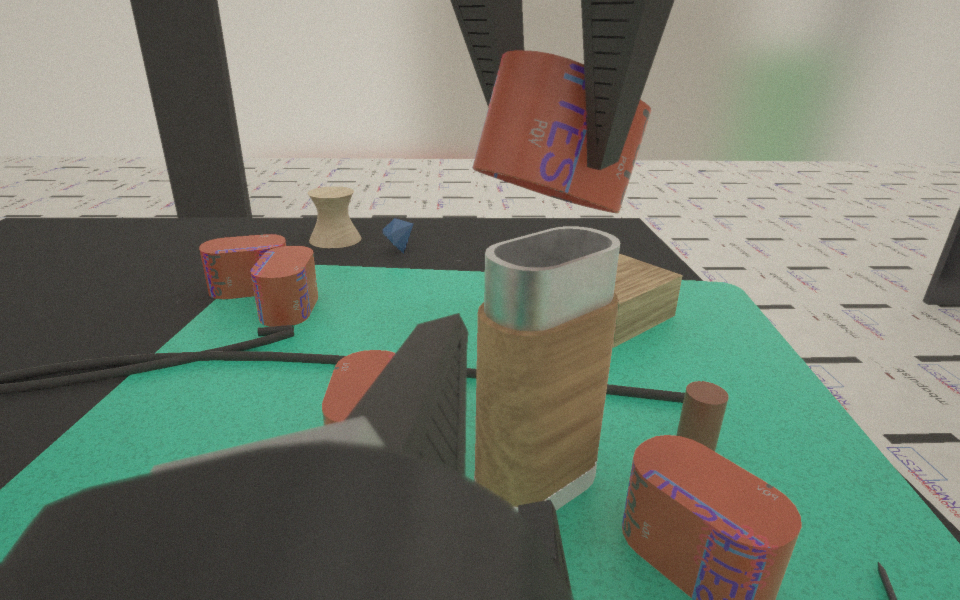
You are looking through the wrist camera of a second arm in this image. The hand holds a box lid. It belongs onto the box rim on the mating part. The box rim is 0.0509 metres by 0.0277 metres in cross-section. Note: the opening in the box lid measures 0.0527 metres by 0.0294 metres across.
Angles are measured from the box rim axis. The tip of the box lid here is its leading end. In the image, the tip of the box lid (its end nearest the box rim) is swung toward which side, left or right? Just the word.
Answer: left

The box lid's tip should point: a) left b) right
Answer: b

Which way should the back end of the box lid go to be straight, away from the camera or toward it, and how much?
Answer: Toward the camera, 18 degrees.

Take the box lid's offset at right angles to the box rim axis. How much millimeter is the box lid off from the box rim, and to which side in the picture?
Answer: 3.4 mm to the left

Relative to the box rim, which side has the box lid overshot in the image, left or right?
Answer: Left

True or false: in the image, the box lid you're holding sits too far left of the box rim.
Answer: True

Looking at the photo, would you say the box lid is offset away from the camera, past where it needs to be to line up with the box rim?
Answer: No

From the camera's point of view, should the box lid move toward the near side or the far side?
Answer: Toward the far side.

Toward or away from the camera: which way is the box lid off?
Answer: Toward the camera
